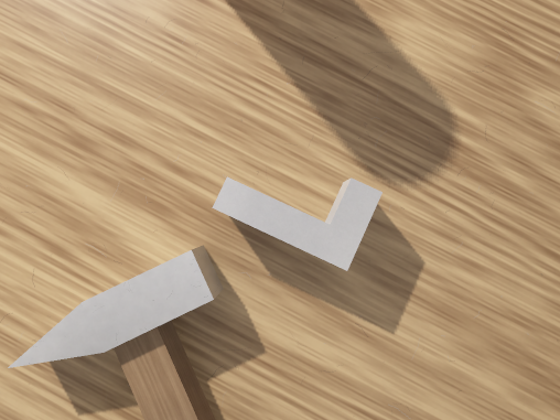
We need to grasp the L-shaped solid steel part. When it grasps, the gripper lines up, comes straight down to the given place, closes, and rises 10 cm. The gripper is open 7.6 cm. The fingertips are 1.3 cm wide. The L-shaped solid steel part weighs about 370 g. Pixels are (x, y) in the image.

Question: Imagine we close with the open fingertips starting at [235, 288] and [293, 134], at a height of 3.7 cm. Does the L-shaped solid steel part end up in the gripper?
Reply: No
